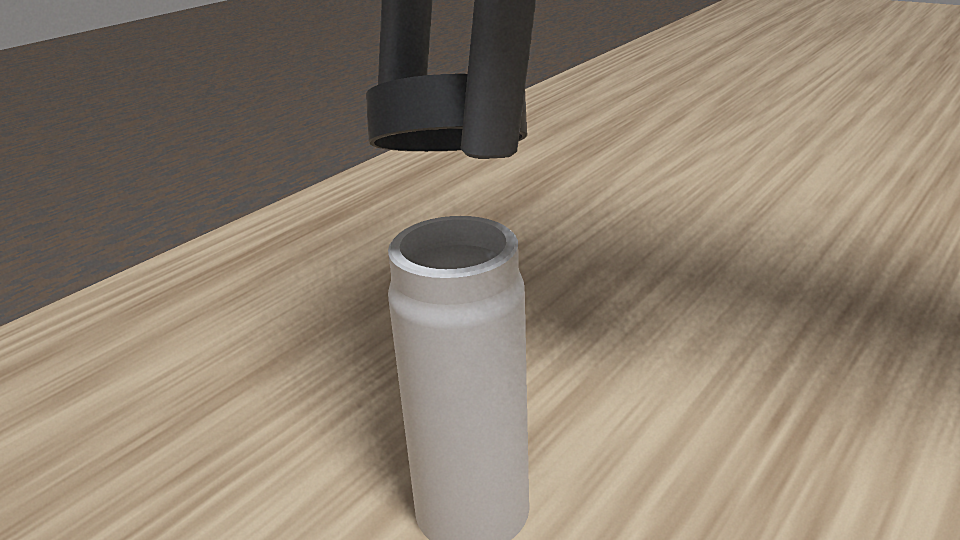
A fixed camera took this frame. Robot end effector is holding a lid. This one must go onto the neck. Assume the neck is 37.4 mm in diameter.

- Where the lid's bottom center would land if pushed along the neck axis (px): [455, 244]
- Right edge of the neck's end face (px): [515, 238]
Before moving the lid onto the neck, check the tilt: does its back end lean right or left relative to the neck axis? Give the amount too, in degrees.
Right, 1 degree
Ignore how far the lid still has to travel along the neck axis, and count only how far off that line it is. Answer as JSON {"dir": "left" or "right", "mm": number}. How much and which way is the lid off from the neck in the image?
{"dir": "right", "mm": 1}
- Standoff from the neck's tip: 31 mm
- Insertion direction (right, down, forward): [0.05, 0.86, 0.50]
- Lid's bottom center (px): [448, 140]
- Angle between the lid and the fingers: 25 degrees
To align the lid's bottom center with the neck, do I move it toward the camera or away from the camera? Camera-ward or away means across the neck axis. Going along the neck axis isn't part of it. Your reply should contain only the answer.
Away
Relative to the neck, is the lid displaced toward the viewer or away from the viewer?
Toward the viewer
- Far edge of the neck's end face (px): [451, 216]
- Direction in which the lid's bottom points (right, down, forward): [0.05, 1.00, 0.03]
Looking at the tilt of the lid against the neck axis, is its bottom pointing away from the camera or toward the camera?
Toward
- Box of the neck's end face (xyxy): [390, 216, 515, 273]
